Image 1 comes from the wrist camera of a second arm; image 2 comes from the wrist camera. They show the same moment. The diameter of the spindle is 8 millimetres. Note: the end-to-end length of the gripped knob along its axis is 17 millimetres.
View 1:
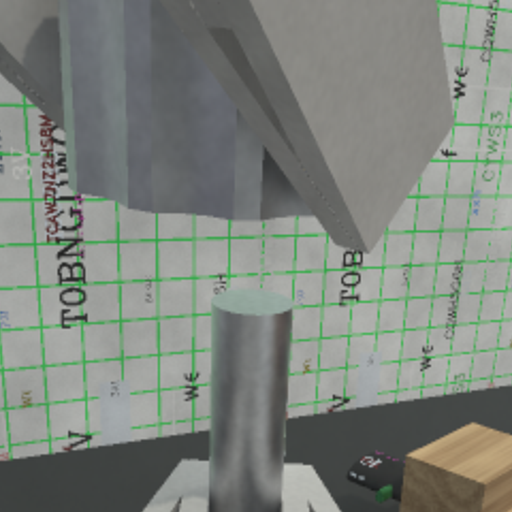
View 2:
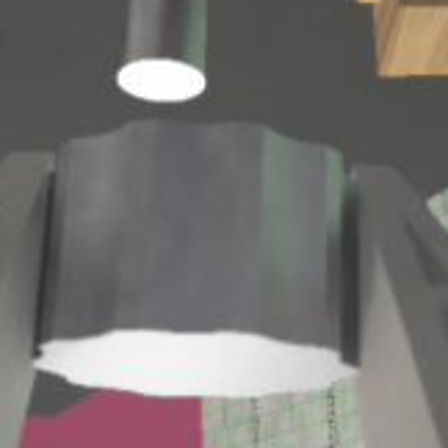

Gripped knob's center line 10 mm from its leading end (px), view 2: x=199, y=287
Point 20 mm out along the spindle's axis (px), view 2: x=149, y=285
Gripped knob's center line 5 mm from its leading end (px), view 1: x=218, y=128
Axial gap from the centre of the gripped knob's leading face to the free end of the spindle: 10.3 mm
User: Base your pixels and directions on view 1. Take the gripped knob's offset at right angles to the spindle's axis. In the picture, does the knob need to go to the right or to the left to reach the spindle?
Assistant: It needs to go to the right.
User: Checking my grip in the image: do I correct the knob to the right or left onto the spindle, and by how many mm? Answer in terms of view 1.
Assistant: Right, 3.7 mm
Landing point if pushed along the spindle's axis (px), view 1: x=215, y=291
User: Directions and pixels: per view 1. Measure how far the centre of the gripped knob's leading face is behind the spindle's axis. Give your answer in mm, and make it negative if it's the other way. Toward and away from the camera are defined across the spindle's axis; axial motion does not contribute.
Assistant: 2.7
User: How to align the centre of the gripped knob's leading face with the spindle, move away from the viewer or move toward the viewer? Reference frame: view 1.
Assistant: Toward
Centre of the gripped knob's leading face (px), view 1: x=217, y=185
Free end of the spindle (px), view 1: x=252, y=301
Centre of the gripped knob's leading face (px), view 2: x=204, y=181
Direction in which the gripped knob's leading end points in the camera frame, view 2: [0.02, -0.93, 0.36]
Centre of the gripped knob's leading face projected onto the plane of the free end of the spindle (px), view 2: x=208, y=79
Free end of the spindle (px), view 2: x=161, y=81
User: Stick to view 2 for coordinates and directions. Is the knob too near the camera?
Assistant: Yes
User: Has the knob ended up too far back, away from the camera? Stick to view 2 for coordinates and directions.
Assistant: No
